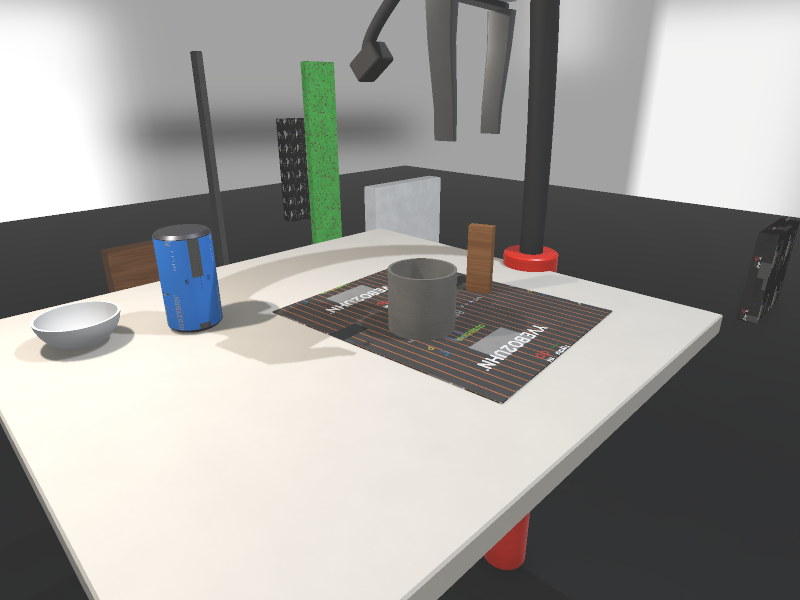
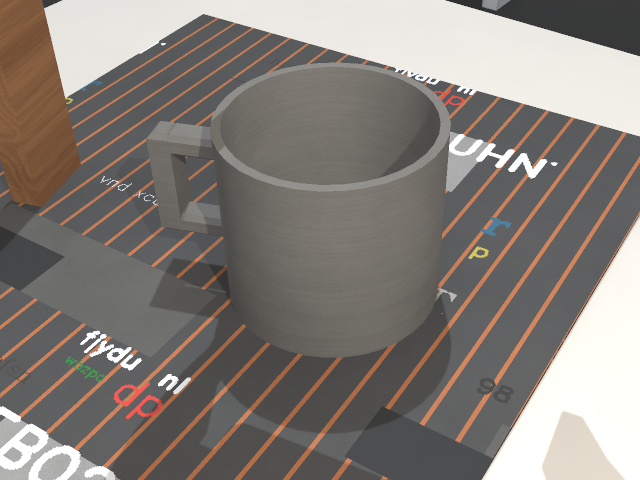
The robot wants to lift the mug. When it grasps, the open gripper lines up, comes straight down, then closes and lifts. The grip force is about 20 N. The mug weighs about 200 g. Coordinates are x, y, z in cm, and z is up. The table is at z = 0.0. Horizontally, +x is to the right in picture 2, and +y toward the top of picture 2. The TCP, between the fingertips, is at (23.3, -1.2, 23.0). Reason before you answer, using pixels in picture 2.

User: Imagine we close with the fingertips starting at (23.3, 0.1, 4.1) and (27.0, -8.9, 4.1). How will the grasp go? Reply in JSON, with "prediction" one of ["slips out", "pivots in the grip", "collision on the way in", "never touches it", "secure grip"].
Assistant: Open fingertips: (373, 112) and (491, 244)
Their height above the table: 4.1 cm
Way in: clear.
The fingers overlap it by 3.5 cm from their tips.
They meet a corner or a slope.
That's too steep for friction to hold.
Answer: {"prediction": "slips out"}
